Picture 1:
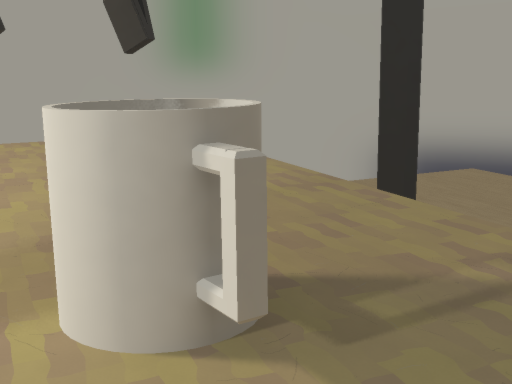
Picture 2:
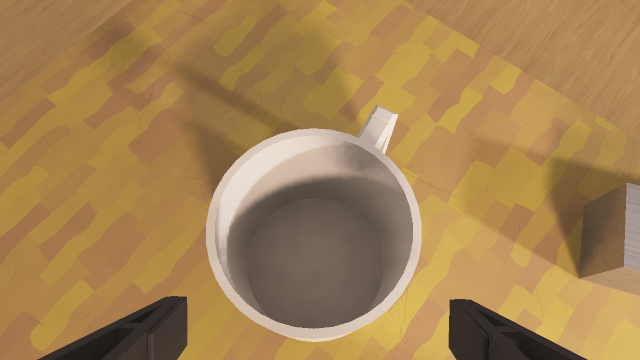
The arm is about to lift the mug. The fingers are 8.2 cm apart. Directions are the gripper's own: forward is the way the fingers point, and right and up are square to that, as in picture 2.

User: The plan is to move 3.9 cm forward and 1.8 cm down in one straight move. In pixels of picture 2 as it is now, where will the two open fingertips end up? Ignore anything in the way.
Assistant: (217, 326) and (418, 328)

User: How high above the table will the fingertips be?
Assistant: 6.9 cm

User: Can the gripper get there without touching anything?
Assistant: Yes

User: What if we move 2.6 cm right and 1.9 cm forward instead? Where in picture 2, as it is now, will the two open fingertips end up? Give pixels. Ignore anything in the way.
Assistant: (276, 301) and (505, 303)

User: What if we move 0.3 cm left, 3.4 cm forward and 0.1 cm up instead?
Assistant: (206, 285) and (415, 287)

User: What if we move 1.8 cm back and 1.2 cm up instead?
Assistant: (167, 303) and (469, 306)

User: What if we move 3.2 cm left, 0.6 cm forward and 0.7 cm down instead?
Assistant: (95, 333) and (344, 336)
